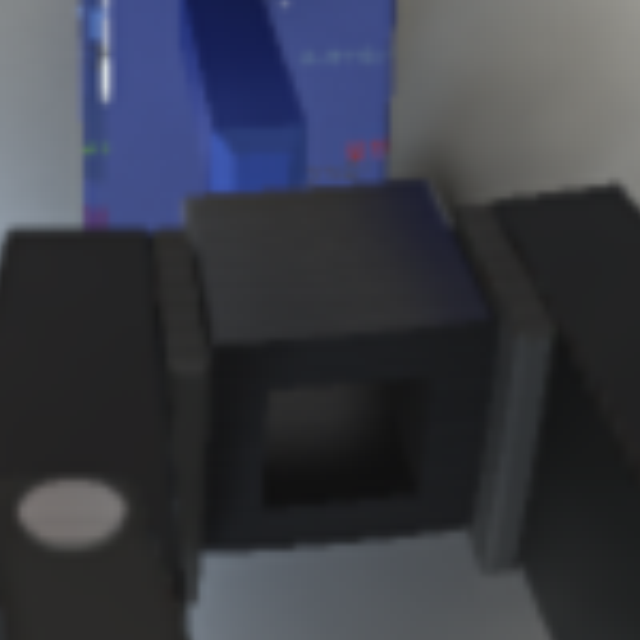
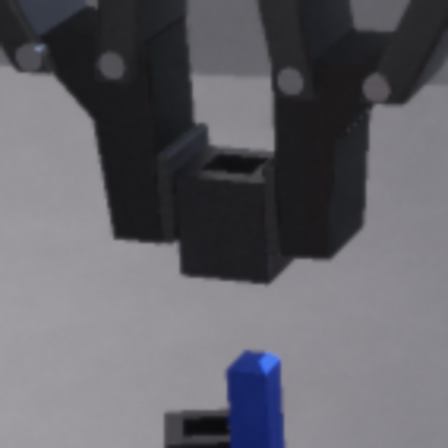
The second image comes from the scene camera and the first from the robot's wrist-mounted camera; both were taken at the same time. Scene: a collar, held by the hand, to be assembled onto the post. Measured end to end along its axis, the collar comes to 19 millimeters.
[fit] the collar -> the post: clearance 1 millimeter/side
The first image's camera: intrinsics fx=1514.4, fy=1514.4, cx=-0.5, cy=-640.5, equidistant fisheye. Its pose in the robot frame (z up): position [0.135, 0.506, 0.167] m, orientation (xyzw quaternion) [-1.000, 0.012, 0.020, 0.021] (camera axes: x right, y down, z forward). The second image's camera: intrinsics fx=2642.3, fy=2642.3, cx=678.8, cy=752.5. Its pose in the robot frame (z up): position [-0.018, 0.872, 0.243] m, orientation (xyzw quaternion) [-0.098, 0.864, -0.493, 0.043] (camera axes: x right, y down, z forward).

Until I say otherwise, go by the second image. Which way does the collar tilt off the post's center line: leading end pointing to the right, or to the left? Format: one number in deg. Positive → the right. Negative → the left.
0
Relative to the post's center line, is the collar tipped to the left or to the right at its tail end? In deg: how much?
0 degrees
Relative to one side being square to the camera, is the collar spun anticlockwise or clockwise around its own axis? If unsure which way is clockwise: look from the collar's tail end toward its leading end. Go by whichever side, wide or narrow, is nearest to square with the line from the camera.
Clockwise
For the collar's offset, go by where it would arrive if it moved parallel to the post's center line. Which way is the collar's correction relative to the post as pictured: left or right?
Right
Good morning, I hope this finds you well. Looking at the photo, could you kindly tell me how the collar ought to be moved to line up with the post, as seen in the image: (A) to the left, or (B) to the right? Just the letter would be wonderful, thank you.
B
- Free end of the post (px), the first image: (261, 177)
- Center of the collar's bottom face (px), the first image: (303, 287)
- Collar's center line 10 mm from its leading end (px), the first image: (324, 366)
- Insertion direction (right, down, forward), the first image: [0.04, 0.04, 1.00]
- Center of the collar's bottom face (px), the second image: (241, 264)
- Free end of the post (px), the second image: (252, 356)
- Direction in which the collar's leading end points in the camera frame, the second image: [-0.02, 0.86, 0.51]
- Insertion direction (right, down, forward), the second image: [-0.02, 0.86, 0.51]
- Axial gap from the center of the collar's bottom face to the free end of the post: 17.5 mm
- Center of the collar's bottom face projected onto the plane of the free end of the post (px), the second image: (247, 356)
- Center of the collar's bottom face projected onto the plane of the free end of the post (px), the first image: (271, 173)
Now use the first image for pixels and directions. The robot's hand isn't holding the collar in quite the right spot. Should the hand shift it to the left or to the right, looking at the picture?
It should shift it to the left.
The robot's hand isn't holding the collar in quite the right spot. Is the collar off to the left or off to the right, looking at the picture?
It's off to the right.
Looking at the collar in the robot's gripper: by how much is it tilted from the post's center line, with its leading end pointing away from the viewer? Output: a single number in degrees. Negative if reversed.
0
